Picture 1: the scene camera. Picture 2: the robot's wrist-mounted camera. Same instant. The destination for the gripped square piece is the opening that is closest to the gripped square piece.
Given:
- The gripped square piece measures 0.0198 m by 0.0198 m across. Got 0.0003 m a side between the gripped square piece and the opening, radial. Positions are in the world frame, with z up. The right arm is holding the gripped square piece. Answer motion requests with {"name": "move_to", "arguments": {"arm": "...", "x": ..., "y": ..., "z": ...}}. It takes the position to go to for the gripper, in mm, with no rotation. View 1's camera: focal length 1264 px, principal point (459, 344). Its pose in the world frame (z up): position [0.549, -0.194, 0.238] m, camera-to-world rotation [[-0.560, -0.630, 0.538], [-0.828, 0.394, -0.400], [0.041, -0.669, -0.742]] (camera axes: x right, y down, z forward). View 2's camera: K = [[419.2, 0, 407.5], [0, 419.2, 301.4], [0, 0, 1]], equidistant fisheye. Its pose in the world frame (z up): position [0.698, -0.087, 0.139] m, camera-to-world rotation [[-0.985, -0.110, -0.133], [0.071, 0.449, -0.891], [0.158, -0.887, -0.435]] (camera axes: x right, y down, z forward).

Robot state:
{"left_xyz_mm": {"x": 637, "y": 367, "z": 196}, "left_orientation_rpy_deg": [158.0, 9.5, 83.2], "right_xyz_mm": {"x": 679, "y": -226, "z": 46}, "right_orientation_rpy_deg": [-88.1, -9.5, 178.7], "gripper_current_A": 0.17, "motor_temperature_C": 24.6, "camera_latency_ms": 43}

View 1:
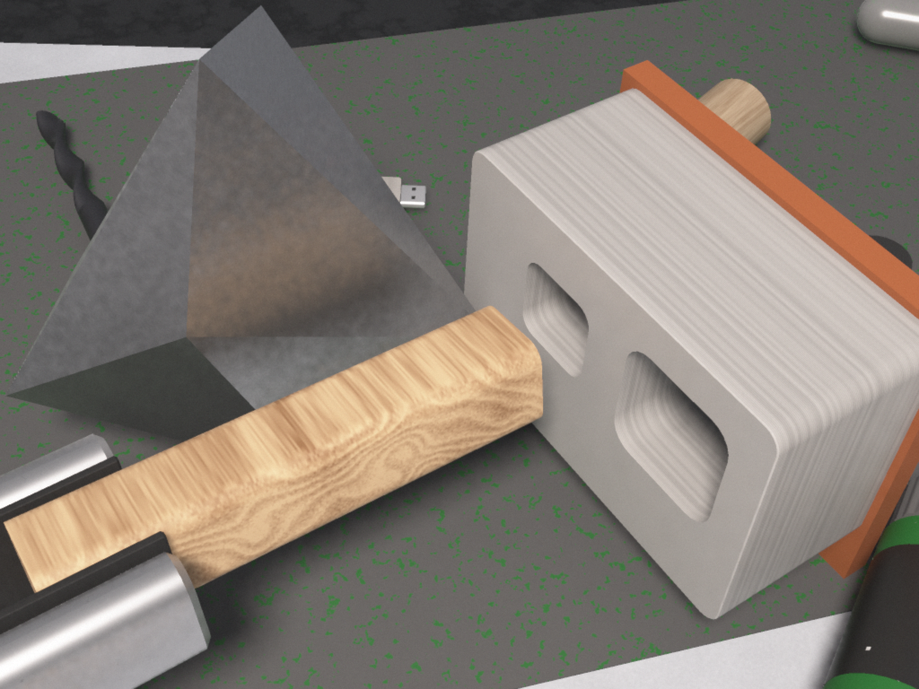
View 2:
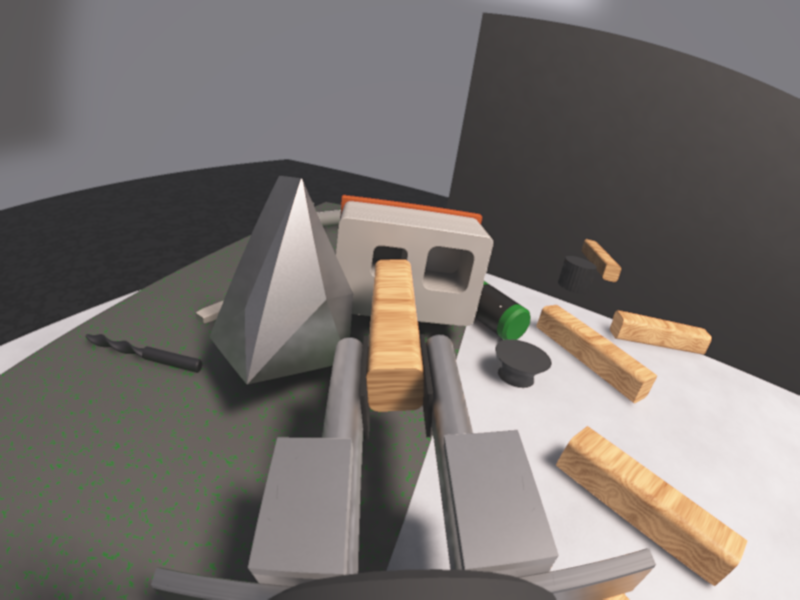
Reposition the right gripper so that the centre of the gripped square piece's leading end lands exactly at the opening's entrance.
{"name": "move_to", "arguments": {"arm": "right", "x": 681, "y": -238, "z": 49}}

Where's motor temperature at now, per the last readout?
24.6 C
